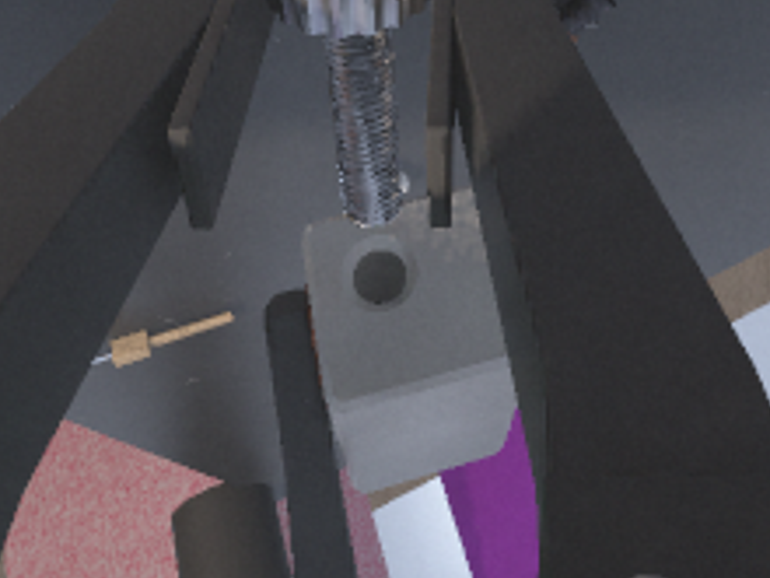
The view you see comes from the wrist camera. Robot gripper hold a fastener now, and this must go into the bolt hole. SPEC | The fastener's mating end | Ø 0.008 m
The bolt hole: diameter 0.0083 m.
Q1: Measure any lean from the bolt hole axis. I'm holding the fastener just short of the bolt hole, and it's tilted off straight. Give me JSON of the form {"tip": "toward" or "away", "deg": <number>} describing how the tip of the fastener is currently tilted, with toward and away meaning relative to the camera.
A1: {"tip": "toward", "deg": 18}

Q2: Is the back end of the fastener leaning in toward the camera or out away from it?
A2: away

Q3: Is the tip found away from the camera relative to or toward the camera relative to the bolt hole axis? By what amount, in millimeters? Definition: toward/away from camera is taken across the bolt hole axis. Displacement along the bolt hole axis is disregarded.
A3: 0.0 mm
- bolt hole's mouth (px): (379, 272)
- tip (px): (372, 204)
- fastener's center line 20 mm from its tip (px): (362, 91)
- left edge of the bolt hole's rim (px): (352, 276)
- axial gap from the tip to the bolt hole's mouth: 26.0 mm
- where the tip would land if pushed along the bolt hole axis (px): (379, 272)
